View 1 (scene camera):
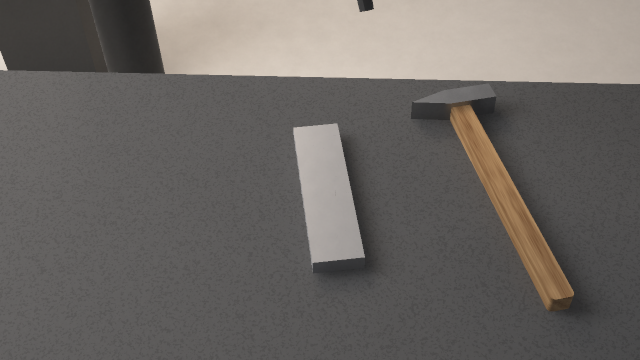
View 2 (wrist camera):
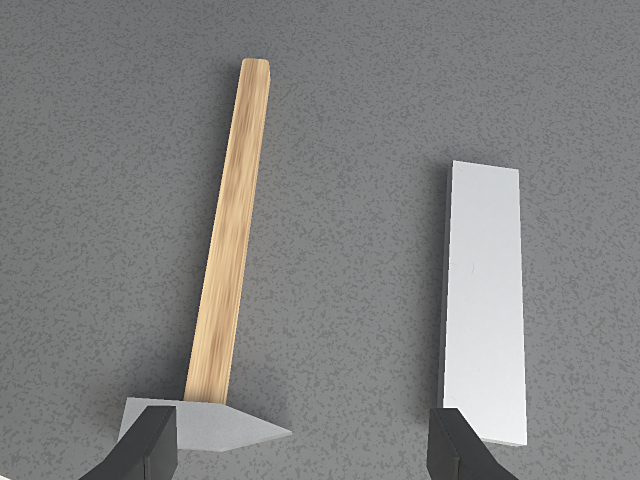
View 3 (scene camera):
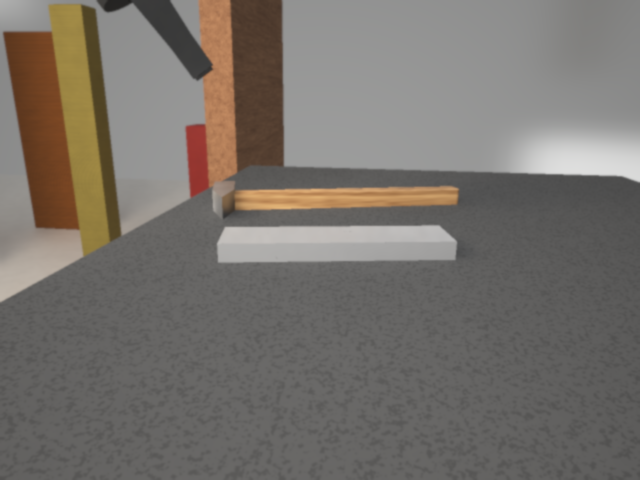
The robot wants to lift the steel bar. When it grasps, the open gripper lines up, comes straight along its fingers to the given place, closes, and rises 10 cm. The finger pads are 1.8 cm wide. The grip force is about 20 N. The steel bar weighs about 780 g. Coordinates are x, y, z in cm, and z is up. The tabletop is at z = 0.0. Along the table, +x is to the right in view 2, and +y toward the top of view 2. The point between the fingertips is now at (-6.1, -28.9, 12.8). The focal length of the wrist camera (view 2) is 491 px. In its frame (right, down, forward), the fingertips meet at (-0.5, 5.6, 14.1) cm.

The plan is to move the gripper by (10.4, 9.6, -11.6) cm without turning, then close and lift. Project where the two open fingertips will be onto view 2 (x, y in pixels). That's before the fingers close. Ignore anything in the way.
(420, 274) and (540, 276)

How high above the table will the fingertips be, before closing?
1.2 cm

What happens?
It's held firmly, and lifts cleanly.

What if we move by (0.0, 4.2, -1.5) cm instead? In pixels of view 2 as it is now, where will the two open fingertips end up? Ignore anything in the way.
(202, 308) and (406, 311)

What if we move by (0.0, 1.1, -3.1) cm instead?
(201, 409) and (405, 411)

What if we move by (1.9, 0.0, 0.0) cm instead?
(243, 435) and (491, 437)

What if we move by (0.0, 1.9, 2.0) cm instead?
(168, 352) and (438, 355)

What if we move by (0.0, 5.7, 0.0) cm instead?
(198, 253) and (411, 257)

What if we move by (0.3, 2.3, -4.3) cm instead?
(218, 378) and (404, 380)
